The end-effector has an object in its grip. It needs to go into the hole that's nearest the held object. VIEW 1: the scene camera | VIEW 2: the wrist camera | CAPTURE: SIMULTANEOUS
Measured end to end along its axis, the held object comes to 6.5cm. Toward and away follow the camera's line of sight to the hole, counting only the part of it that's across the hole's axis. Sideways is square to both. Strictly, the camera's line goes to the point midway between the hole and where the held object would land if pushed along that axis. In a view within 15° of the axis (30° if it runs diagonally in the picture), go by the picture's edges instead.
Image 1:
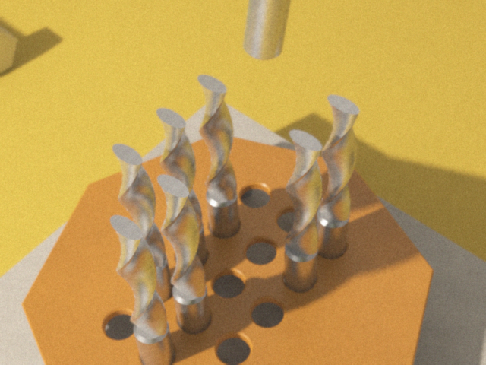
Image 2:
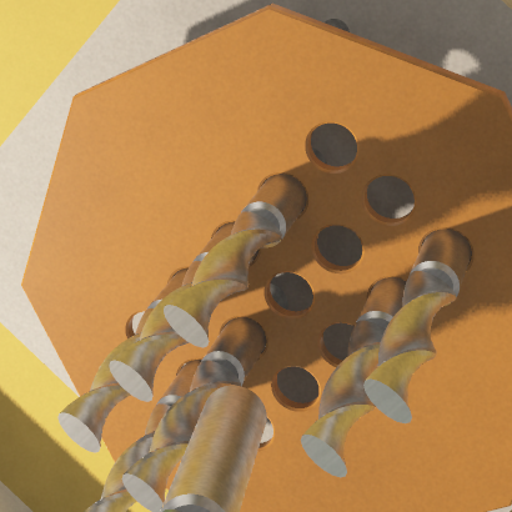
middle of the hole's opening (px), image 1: [261, 250]
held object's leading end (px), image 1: [262, 50]
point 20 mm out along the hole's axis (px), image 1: [259, 200]
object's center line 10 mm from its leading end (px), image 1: [269, 4]
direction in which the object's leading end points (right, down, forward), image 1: [-0.11, 0.69, 0.72]
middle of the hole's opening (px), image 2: [337, 249]
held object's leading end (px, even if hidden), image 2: [235, 412]
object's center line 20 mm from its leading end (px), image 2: [208, 489]
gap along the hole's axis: 62 mm
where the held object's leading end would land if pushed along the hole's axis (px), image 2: [345, 227]
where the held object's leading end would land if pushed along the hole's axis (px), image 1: [265, 237]
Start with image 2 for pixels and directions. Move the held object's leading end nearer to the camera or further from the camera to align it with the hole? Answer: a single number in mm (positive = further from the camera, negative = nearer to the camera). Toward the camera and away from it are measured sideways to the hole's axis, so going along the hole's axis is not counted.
4
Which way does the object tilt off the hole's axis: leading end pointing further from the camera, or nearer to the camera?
further
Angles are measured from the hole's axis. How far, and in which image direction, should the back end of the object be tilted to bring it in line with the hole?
5° to the left
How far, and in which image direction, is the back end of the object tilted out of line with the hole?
5° to the right
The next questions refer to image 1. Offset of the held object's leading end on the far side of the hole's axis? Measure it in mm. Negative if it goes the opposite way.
4
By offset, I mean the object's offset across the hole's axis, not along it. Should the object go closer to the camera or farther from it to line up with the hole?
Closer
